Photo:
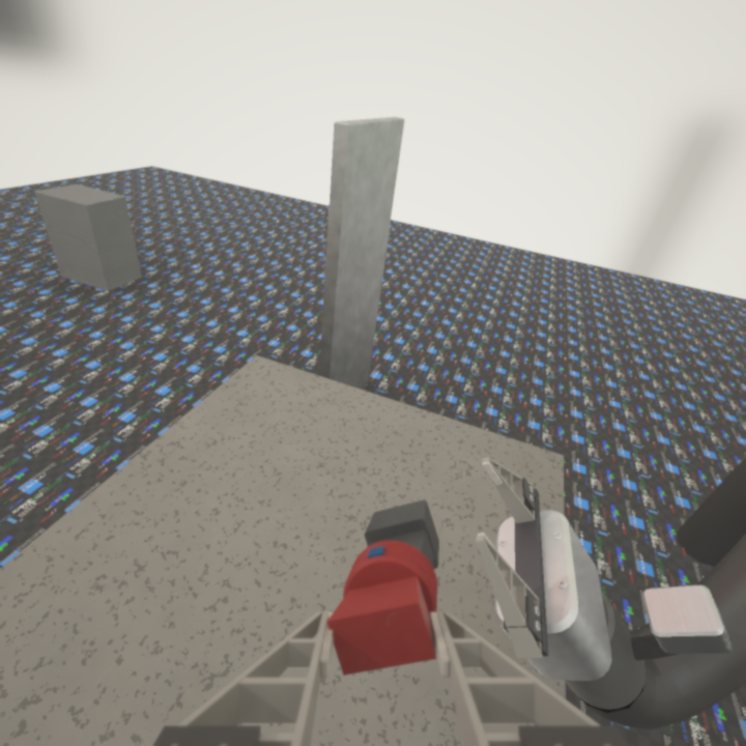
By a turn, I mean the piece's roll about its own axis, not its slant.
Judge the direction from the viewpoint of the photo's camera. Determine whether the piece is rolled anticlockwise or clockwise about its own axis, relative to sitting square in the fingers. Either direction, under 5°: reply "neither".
anticlockwise

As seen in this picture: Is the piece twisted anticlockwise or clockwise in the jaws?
anticlockwise

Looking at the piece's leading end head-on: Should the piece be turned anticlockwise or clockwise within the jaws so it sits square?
anticlockwise
